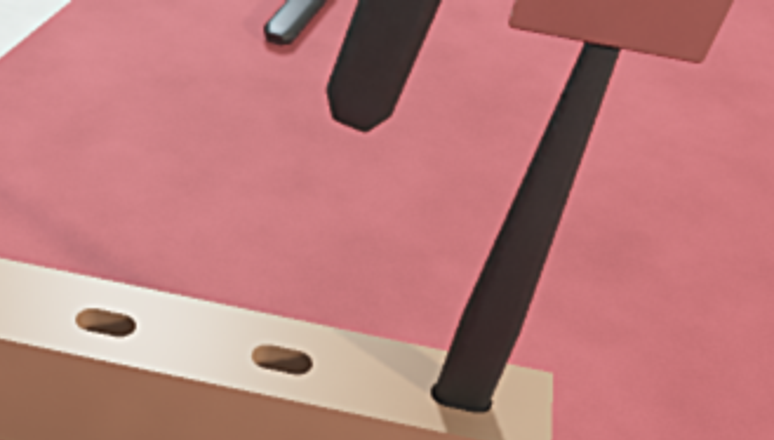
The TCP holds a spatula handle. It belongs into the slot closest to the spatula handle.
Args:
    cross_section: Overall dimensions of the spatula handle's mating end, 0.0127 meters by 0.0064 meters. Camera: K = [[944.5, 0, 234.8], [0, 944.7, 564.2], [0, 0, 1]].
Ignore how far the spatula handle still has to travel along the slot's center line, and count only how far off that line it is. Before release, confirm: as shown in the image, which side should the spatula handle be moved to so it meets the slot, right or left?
Left
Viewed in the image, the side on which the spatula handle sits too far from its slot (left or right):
Right
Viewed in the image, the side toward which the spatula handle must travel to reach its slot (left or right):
Left
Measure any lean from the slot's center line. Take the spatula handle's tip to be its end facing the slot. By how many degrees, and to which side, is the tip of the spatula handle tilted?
11° to the left
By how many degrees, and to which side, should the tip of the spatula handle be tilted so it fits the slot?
11° to the right
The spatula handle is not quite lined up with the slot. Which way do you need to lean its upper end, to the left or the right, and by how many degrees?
To the left, 11°
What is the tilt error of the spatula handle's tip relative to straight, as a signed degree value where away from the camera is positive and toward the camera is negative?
-5°
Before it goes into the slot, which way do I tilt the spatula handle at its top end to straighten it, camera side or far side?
Camera side
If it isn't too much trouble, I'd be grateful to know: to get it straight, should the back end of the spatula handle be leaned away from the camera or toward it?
Toward
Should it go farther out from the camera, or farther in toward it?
Farther in toward the camera, 3.8 mm.
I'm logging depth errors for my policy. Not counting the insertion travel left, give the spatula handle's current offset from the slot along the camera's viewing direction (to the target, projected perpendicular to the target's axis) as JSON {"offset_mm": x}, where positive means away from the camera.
{"offset_mm": 3.8}
